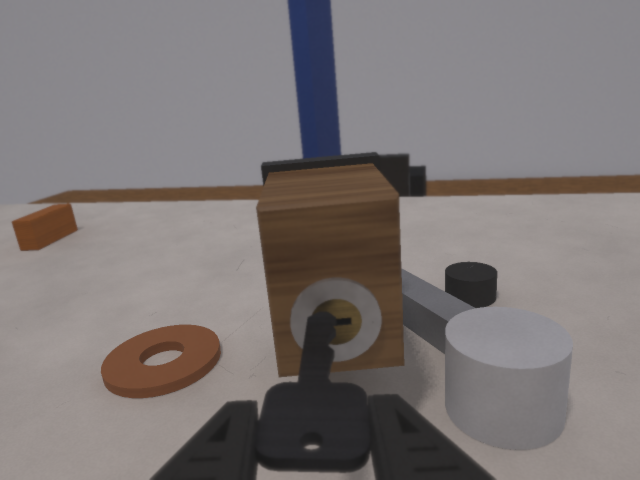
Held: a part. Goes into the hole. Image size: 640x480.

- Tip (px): (323, 314)
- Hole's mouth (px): (336, 322)
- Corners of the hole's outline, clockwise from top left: (320, 320), (351, 317), (351, 324), (320, 327)
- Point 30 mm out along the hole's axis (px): (345, 390)
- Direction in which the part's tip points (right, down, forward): [0.05, -0.34, 0.94]
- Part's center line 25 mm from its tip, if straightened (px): (328, 369)
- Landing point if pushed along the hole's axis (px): (323, 310)
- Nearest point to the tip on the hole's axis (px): (336, 327)
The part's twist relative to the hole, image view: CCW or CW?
CW
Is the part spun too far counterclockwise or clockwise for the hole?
Clockwise
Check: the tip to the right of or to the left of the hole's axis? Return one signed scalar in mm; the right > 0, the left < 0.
-3.1
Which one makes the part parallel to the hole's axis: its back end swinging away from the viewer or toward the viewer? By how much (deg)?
1 deg toward
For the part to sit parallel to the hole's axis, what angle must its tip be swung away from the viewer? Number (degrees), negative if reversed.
1
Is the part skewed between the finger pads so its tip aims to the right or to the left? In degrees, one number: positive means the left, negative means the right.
-5
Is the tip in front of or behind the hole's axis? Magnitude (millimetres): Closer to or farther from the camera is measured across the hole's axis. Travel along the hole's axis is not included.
4.1 mm in front
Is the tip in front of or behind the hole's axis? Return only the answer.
In front
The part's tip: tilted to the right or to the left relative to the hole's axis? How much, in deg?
5 deg right
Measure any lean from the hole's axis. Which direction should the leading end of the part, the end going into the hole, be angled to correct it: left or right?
left
